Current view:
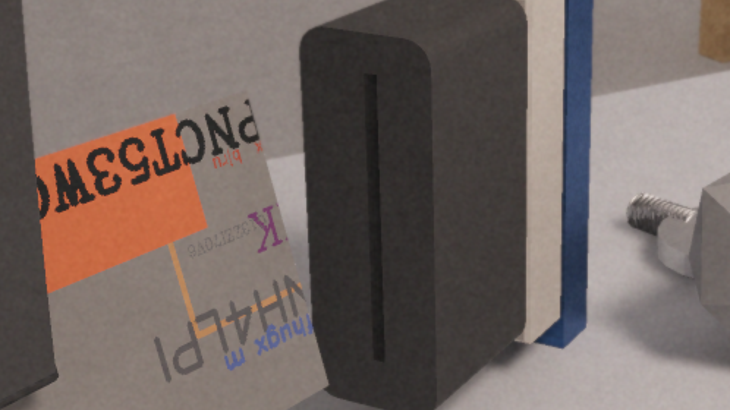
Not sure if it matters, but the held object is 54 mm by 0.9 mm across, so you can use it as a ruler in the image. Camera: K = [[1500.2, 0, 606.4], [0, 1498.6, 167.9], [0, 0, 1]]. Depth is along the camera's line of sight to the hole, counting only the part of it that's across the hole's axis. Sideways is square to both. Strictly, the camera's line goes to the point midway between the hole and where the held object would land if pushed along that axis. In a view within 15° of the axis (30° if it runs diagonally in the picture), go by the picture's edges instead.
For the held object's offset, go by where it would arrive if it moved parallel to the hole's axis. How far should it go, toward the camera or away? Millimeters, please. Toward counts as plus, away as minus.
+7.2 mm

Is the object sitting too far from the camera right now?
Yes

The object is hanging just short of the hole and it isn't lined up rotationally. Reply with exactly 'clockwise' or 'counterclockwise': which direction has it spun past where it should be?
counterclockwise

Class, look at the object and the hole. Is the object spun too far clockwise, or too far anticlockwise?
anticlockwise

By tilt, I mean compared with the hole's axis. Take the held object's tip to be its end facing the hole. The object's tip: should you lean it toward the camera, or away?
away

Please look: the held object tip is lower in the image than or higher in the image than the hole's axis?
Higher

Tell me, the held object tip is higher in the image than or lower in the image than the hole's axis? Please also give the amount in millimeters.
Higher, 5.3 mm

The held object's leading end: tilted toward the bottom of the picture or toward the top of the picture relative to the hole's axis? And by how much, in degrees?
Down, 5°
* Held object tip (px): (287, 240)
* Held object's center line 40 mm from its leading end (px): (104, 322)
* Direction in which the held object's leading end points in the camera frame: [0.53, -0.28, 0.80]
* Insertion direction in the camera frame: [0.40, -0.30, 0.86]
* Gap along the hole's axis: 14.1 mm
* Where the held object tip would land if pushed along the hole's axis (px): (332, 213)
